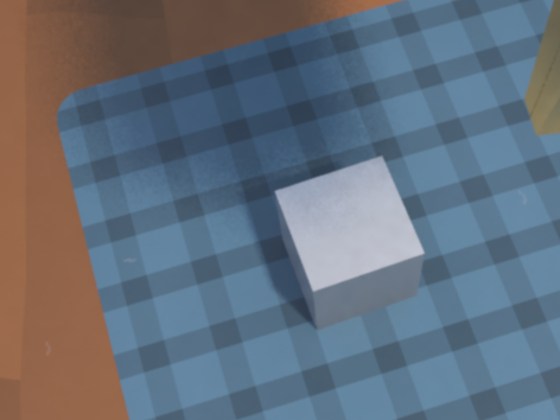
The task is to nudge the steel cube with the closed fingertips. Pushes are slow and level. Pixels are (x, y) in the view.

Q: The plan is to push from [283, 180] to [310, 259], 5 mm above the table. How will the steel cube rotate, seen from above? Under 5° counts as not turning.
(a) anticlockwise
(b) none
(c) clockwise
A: a
